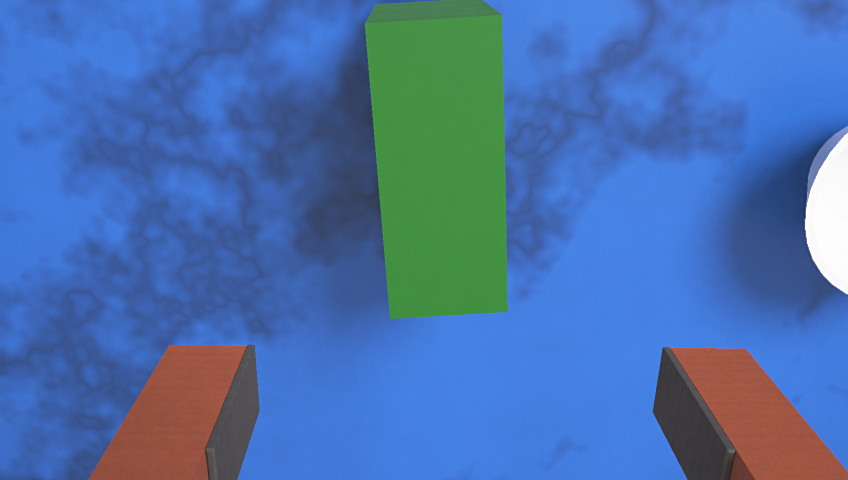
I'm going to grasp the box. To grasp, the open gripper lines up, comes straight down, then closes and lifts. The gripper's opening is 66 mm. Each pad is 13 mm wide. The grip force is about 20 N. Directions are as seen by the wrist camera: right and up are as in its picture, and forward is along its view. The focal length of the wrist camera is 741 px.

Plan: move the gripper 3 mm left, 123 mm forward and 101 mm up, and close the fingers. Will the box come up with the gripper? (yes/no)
yes

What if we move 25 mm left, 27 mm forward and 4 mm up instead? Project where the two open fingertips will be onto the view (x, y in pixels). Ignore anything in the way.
(165, 335) and (493, 337)
